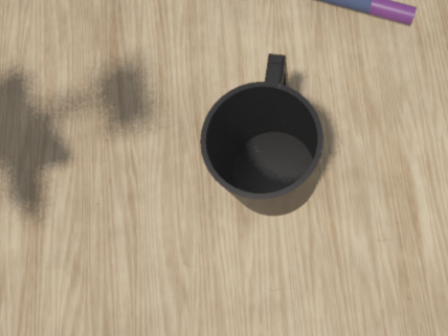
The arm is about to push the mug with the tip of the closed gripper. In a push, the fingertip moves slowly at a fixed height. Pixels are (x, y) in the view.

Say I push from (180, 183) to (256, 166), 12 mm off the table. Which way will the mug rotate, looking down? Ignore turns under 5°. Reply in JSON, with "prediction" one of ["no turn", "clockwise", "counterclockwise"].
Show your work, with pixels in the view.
In the view, it goes mostly right.
The center of mass is at (270, 152). Projected to the push's height, it's at (273, 161).
The push's line passes through the center of mass.
Pushing right, through the center of mass, slides it with almost no turn.
Answer: {"prediction": "no turn"}
